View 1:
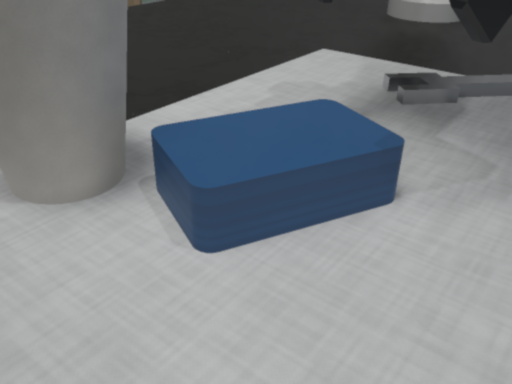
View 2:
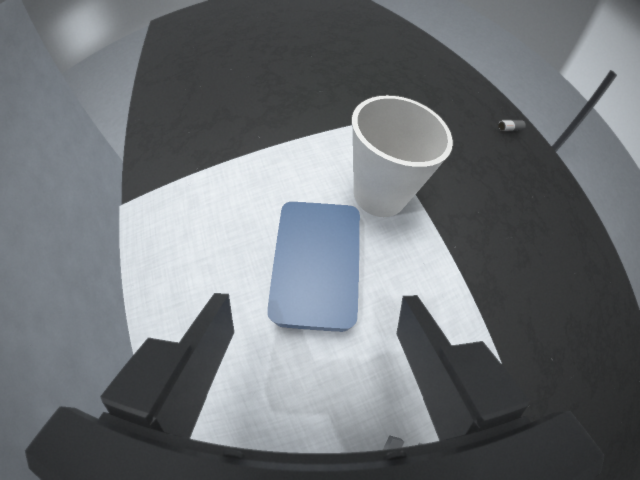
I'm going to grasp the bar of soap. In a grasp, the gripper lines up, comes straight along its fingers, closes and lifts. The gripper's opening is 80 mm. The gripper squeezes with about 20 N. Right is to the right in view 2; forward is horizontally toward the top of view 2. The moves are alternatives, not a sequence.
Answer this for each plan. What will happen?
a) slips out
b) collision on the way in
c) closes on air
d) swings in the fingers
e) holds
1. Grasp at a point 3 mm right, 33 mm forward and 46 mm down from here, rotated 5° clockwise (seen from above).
e
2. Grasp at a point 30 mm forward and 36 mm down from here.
c
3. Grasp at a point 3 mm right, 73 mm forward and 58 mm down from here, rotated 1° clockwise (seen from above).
e
